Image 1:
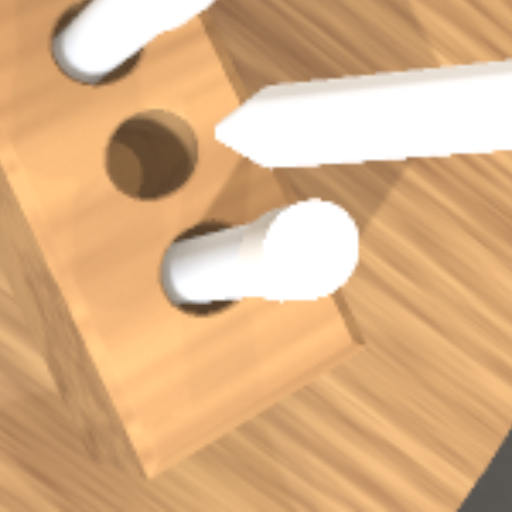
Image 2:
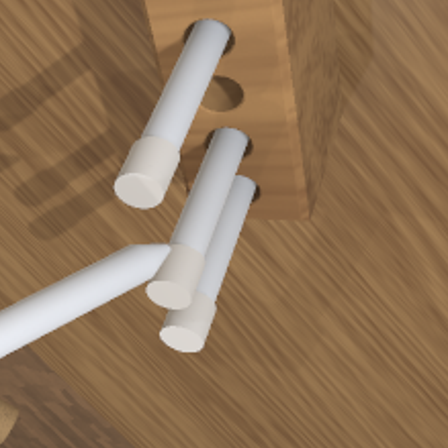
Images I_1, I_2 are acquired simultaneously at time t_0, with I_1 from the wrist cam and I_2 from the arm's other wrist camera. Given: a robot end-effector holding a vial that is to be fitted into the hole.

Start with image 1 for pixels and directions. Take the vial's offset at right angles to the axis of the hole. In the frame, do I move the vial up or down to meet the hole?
up
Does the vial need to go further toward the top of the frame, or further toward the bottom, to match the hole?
Further toward the top
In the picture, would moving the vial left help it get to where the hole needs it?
No
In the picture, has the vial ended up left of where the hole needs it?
Yes
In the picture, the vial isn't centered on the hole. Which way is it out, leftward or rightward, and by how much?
Leftward, 2.4 mm
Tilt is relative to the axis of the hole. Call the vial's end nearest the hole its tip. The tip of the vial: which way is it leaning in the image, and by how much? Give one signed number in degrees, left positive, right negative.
31°
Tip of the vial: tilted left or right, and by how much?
Left by 31°
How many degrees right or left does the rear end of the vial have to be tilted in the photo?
31° left.
